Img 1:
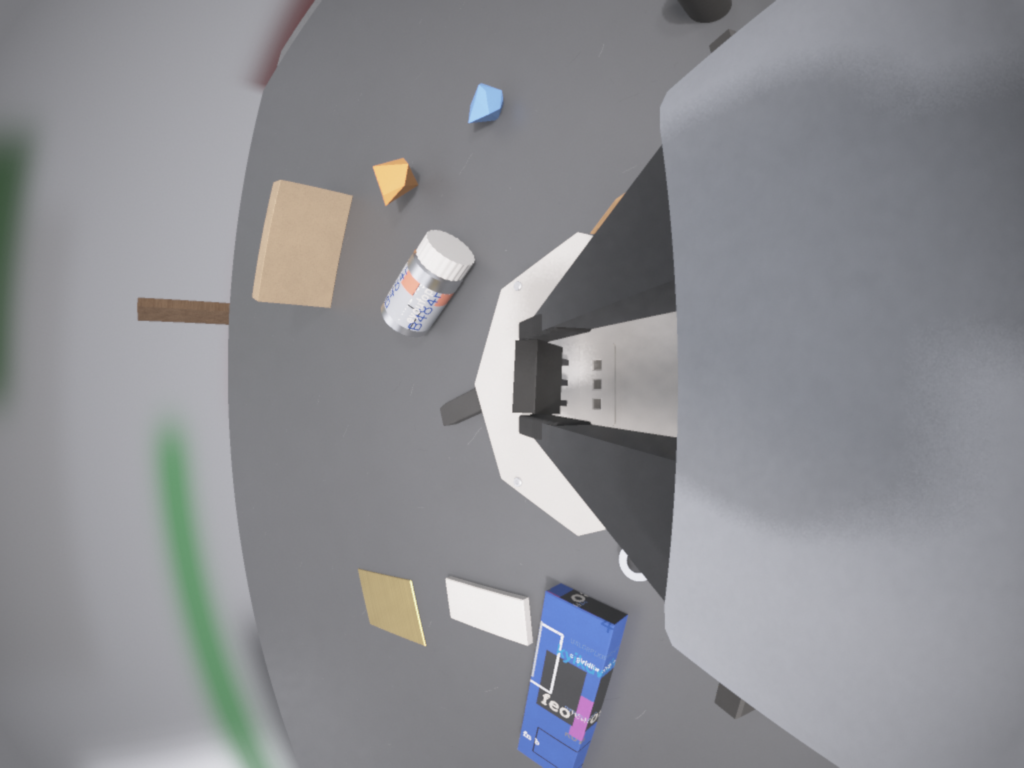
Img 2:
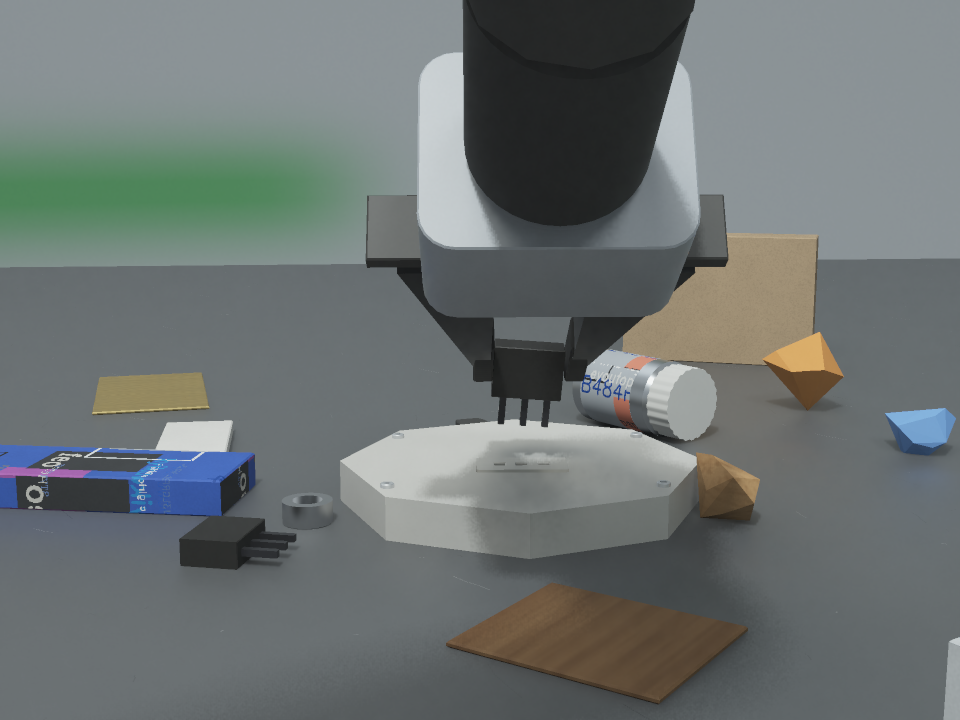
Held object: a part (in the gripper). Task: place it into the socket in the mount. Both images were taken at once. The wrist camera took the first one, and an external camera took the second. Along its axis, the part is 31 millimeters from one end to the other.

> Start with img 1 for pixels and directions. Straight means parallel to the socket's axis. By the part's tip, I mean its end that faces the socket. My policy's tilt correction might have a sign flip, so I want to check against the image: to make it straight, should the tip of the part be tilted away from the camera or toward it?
The tip should be tilted toward the camera.
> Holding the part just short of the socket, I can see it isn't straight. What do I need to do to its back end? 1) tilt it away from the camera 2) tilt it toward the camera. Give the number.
1
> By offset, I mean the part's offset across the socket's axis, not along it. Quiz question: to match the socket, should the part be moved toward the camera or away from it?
Toward it
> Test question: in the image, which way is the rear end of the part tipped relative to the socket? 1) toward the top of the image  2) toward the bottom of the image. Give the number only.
1
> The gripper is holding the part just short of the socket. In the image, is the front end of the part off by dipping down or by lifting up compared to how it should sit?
down
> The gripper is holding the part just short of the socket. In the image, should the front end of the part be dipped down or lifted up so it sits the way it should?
up
